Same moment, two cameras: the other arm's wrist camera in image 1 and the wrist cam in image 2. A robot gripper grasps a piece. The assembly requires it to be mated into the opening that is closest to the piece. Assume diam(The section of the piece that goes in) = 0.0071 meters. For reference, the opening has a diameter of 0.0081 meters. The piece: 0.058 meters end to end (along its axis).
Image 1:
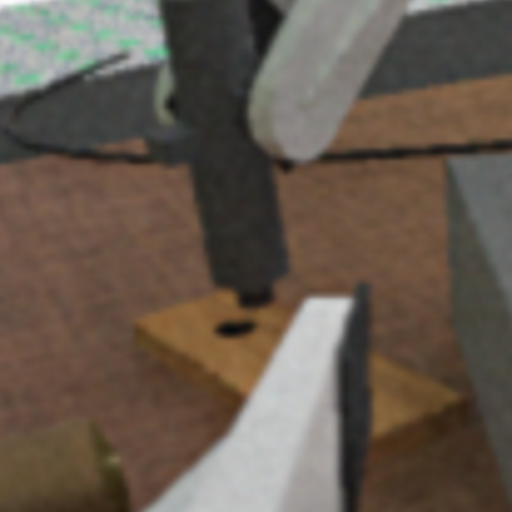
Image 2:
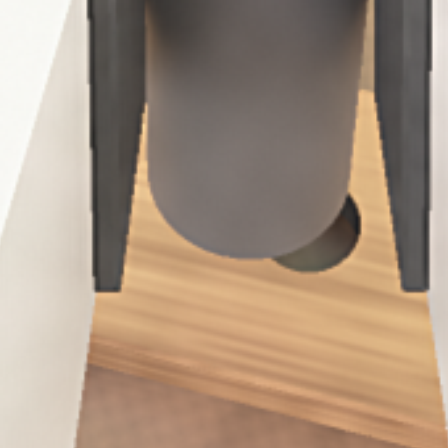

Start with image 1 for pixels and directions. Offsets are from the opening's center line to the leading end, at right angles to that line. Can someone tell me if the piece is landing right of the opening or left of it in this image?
It's landing right of it.

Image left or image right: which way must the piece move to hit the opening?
Image left

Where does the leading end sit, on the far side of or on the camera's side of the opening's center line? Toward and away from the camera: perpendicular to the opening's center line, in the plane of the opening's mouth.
camera's side

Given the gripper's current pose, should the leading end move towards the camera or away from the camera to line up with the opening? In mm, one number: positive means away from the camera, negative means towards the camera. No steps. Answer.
+2

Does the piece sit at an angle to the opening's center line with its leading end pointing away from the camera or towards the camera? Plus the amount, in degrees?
2 deg away

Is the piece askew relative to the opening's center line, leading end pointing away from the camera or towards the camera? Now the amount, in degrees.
2 deg away

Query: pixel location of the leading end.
[256, 301]

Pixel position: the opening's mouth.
[235, 328]

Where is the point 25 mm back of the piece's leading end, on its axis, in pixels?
[231, 171]

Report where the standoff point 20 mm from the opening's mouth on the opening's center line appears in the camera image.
[223, 225]

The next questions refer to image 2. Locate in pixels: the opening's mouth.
[308, 223]

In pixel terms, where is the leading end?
[247, 209]

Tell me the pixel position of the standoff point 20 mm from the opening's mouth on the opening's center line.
[312, 97]

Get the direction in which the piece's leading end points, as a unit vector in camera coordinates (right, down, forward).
[-0.02, 0.66, 0.75]

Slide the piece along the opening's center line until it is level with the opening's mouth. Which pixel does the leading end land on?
[247, 243]

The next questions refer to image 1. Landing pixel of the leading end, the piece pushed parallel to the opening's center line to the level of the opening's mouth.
[259, 330]
